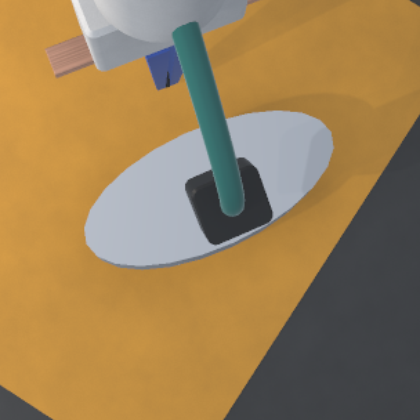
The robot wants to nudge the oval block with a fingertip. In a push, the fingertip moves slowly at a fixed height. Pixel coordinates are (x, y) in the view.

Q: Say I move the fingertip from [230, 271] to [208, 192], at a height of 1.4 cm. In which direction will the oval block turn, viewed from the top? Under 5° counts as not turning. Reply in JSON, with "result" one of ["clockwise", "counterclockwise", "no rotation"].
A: {"result": "no rotation"}
